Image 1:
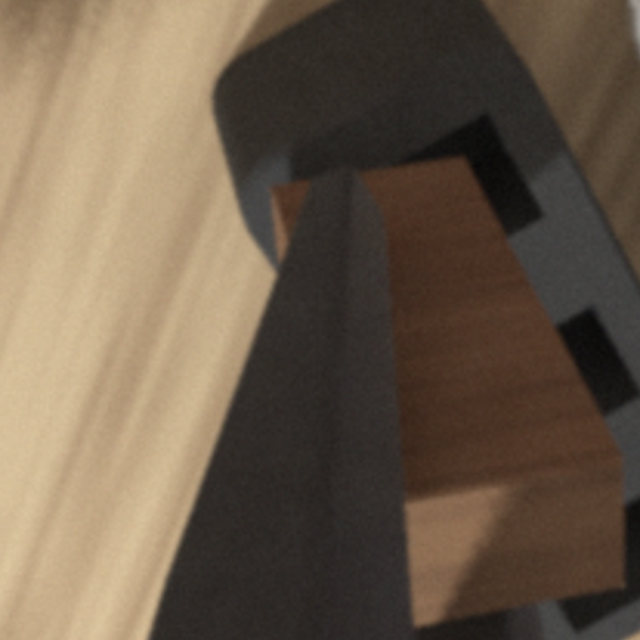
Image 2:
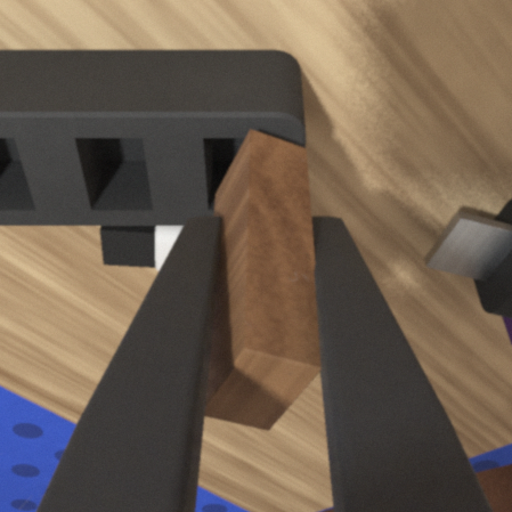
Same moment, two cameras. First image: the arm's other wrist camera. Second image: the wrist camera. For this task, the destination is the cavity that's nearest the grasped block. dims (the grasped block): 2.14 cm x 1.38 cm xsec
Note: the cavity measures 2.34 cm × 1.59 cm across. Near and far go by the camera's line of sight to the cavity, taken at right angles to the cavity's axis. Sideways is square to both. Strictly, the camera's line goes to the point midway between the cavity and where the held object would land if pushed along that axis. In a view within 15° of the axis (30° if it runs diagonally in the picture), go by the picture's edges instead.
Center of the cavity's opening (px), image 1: (428,215)
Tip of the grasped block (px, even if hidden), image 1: (371,225)
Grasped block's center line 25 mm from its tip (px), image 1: (419,343)
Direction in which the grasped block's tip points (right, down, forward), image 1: [-0.22, -0.49, 0.85]
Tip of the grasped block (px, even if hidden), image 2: (259,171)
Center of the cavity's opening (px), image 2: (238,175)
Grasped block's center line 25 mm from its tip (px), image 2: (259,249)
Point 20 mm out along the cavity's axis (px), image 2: (235,234)
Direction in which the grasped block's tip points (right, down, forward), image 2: [0.00, -0.65, 0.76]
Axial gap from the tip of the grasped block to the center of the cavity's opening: 5.0 mm
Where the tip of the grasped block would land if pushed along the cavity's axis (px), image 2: (259,157)
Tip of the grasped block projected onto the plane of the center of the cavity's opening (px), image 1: (363,205)
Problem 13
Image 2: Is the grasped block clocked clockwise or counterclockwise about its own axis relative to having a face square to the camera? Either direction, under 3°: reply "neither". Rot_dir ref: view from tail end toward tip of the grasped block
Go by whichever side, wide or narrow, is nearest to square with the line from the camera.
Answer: Clockwise
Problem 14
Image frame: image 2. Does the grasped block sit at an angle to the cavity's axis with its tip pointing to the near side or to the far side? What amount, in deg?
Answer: 0°
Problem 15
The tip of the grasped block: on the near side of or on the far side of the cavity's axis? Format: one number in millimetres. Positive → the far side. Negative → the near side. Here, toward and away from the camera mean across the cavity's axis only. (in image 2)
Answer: -5.9
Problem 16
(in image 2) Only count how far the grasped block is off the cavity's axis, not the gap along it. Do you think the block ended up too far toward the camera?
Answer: Yes
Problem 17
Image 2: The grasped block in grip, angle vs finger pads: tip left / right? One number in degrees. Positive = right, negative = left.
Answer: 0
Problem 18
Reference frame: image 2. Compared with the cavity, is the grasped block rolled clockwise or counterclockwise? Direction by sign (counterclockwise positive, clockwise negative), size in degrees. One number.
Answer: -24
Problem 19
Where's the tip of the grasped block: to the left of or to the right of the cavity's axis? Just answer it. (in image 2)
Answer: Right
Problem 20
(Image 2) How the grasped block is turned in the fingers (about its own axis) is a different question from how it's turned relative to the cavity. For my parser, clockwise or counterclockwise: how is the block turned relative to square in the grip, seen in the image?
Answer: clockwise
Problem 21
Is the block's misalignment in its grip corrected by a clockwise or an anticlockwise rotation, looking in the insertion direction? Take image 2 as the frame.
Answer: Anticlockwise
